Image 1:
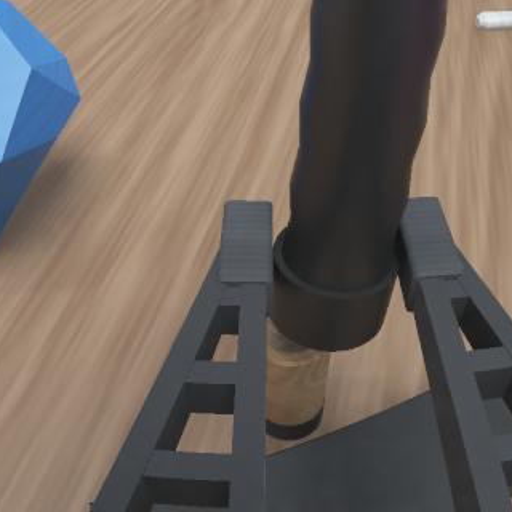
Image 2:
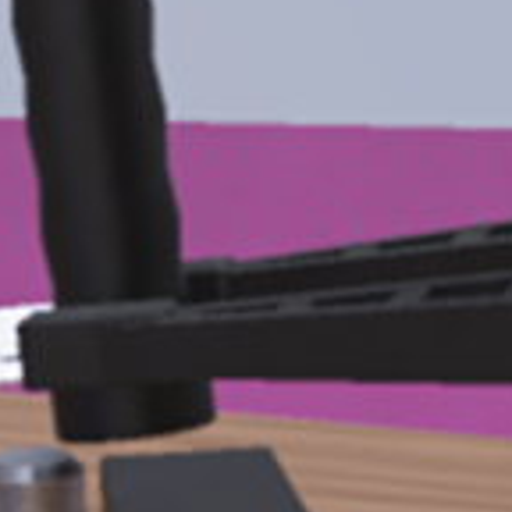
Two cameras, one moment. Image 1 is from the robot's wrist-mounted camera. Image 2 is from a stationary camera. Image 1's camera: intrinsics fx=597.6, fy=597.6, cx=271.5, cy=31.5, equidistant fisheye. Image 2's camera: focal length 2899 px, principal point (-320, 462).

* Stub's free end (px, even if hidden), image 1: (295, 264)
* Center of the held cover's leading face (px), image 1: (326, 308)
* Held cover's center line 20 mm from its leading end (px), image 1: (346, 207)
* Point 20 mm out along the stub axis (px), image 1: (298, 176)
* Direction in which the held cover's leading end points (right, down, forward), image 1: [-0.08, 0.93, 0.35]
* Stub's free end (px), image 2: (29, 456)
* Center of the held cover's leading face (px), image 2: (136, 430)
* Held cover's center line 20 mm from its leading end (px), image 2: (113, 254)
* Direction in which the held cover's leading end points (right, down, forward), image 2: [0.15, 0.98, 0.11]
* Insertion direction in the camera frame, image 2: [0.08, 0.97, 0.24]
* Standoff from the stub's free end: 2.4 mm
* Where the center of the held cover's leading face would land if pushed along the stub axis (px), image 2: (137, 450)
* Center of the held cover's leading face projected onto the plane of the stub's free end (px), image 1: (325, 316)
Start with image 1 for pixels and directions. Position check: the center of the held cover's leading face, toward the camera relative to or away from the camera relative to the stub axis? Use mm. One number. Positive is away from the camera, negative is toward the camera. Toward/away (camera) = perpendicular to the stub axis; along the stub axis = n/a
-10.8
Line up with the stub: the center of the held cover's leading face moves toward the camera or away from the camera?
Away
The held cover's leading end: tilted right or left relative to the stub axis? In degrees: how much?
4° left
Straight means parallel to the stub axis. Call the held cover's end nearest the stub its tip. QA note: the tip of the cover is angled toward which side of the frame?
Left
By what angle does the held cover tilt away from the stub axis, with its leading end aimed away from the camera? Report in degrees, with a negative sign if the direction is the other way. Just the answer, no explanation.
-7
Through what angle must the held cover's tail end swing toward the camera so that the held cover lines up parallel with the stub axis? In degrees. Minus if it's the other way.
7
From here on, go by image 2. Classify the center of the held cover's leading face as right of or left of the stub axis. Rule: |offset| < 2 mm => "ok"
Right
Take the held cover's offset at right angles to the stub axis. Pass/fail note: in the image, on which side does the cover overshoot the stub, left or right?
Right
